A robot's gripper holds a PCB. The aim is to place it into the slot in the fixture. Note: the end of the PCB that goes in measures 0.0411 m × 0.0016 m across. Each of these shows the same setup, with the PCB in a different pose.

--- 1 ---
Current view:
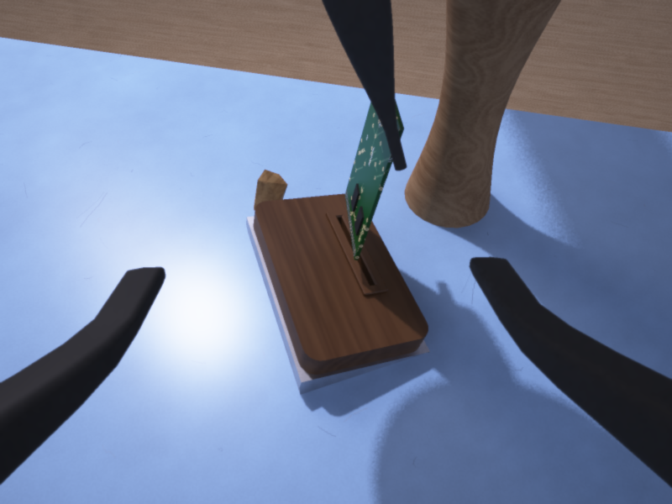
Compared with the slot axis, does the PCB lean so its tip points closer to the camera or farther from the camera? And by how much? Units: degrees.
0 degrees
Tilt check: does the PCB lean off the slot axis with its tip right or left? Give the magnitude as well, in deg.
0 degrees
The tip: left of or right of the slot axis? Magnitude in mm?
left, 5.1 mm
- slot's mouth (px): [355, 248]

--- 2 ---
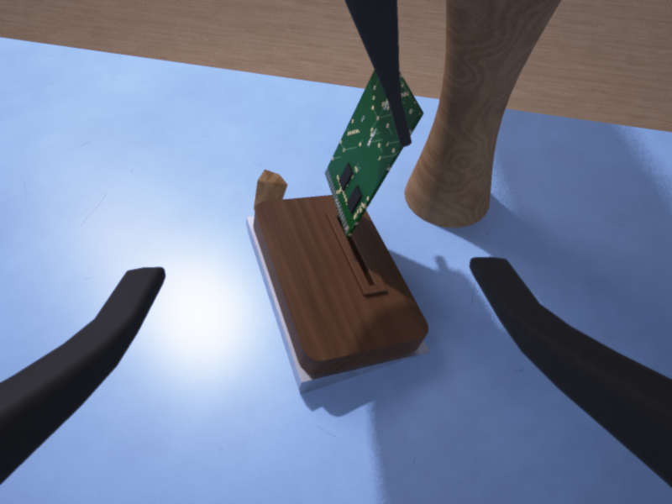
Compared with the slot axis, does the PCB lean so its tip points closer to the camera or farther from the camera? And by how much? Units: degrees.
closer, 3 degrees
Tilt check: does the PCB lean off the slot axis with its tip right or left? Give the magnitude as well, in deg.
left, 10 degrees
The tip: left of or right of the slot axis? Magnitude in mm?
left, 14.2 mm
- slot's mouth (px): [355, 248]

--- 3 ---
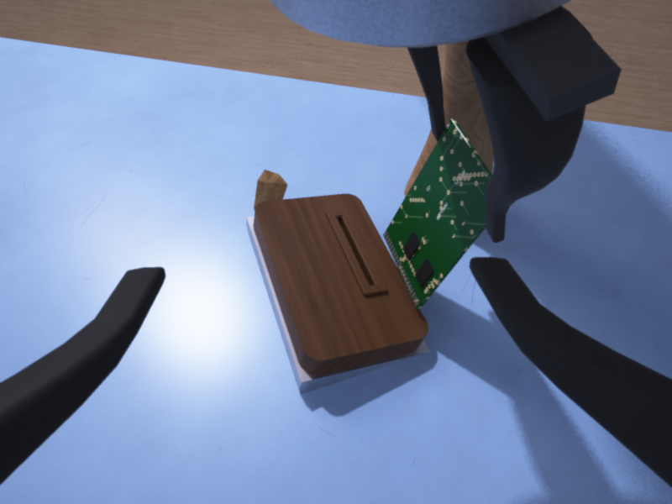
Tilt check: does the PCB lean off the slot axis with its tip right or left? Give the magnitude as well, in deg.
left, 7 degrees
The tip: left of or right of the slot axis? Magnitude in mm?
right, 22.3 mm
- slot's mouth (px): [355, 248]
